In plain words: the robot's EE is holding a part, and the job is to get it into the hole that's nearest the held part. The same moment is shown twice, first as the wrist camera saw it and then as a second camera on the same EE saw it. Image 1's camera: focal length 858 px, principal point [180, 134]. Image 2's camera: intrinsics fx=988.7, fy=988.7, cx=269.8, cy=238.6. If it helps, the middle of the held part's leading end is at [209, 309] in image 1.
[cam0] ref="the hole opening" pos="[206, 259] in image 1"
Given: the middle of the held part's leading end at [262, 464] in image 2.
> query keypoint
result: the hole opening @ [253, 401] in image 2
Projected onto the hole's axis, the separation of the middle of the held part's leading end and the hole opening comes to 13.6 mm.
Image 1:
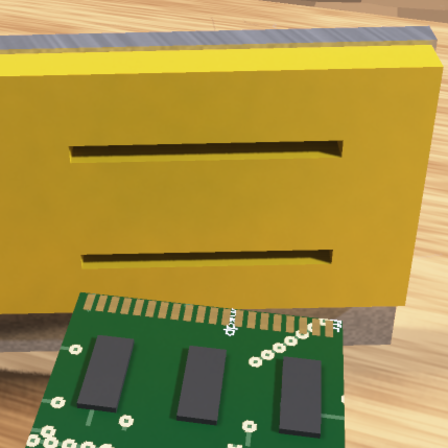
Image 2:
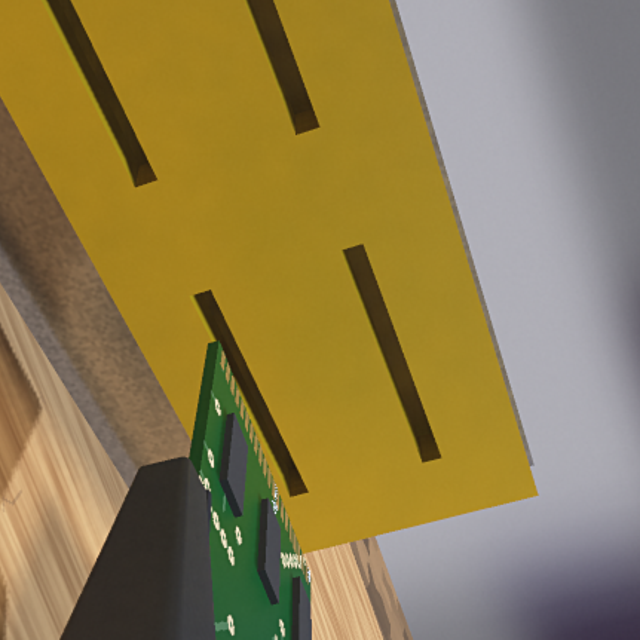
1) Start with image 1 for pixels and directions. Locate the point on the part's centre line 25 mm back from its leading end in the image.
[187, 437]
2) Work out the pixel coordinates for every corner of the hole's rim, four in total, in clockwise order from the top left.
[80, 254], [333, 249], [331, 263], [82, 268]
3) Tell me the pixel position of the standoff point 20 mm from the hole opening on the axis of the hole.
[210, 344]
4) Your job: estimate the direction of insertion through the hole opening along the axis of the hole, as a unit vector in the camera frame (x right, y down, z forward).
[0.00, -0.54, 0.84]
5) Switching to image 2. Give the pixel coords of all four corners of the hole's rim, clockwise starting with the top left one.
[189, 296], [210, 289], [308, 492], [290, 497]
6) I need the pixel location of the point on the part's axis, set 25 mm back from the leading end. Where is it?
[254, 595]
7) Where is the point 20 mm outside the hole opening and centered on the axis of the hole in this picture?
[253, 501]
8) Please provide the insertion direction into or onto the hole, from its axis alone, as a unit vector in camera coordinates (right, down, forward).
[-0.01, -0.54, 0.84]
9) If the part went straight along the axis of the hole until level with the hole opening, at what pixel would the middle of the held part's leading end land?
[261, 398]
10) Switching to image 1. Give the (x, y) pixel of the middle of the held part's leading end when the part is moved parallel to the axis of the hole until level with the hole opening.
[206, 253]
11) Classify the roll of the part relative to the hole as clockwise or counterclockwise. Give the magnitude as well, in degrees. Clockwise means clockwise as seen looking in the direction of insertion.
clockwise, 1.9°
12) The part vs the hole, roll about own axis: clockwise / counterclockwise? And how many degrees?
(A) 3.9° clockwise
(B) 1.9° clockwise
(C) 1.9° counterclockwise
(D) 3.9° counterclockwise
B
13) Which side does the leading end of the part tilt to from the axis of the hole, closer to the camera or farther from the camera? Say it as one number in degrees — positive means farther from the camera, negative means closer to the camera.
0.8
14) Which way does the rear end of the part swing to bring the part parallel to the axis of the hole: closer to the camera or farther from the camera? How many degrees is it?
farther, 0.8°
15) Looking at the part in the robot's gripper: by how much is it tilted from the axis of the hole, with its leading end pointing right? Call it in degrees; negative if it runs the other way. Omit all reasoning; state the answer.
8.5
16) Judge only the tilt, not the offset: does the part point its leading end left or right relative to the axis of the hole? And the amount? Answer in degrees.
right, 8.5°
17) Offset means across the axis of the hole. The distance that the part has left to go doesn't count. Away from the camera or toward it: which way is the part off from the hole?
toward
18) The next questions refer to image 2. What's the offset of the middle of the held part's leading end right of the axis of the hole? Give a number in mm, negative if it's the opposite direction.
1.3
